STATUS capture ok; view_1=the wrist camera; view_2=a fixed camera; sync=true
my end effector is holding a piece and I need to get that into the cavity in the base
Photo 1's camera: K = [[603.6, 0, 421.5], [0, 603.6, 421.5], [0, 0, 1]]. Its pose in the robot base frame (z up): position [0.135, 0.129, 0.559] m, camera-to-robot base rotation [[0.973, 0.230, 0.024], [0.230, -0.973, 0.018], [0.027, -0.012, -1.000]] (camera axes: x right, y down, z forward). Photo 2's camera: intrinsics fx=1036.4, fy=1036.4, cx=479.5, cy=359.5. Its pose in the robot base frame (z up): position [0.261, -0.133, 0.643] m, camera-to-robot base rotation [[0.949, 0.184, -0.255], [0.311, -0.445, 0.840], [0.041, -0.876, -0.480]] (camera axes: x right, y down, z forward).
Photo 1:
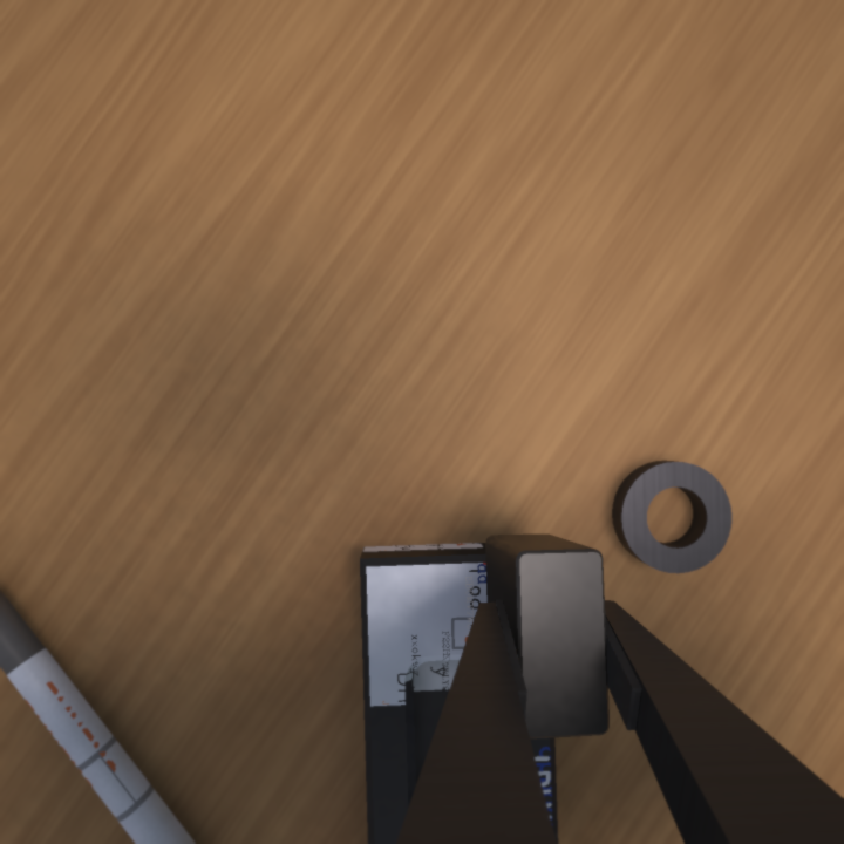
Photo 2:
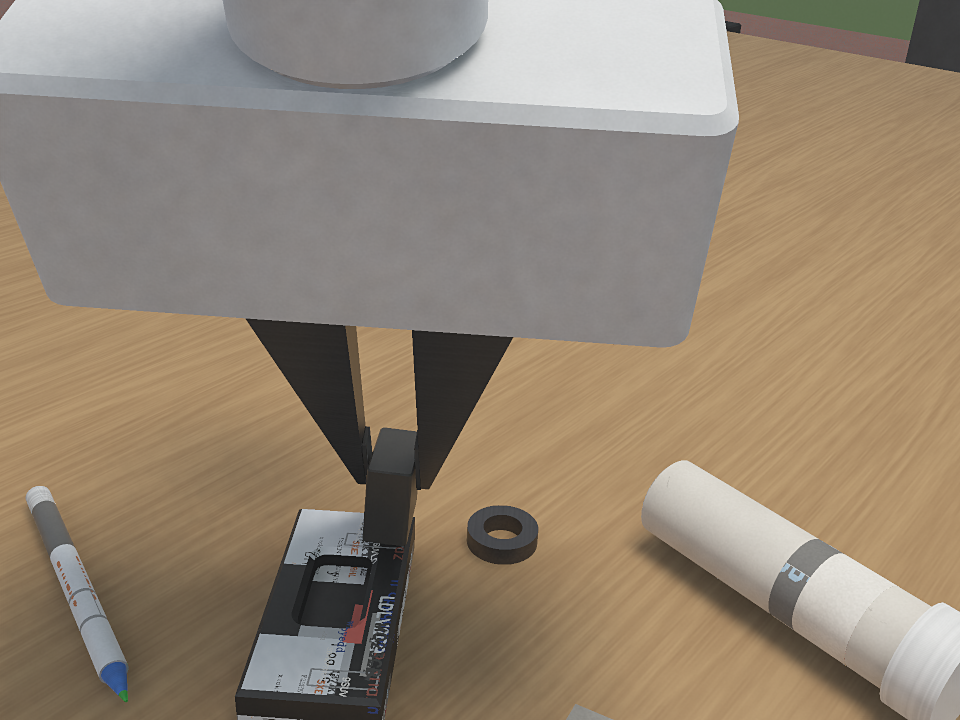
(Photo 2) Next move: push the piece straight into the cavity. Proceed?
No. Swing the piece's rear end 4.1 degrees to the left and 3.8 degrees nearer to the camera, pivoting on its leading end. Move the piece 16.1 mm to the left and 24.4 mm nearer to the camera. Then slide it straight in.
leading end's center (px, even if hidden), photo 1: (521, 606)
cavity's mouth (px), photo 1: (459, 743)
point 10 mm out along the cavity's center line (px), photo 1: (465, 773)
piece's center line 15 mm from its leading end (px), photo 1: (544, 626)
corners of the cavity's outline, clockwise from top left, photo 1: (412, 665), (501, 661), (506, 821), (417, 826)
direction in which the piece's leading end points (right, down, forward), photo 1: [-0.08, 0.09, 0.99]
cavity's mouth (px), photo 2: (336, 585)
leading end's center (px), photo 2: (390, 520)
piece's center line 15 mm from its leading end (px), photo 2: (393, 477)
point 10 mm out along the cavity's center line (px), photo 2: (335, 557)
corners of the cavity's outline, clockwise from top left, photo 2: (316, 549), (373, 553), (357, 625), (295, 620)
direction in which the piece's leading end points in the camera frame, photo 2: [-0.10, 0.90, 0.41]
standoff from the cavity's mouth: 3.7 mm
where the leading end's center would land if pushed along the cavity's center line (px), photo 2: (390, 529)
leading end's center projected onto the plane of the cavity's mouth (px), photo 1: (517, 600)
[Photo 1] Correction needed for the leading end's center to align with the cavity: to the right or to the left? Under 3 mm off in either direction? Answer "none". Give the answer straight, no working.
left
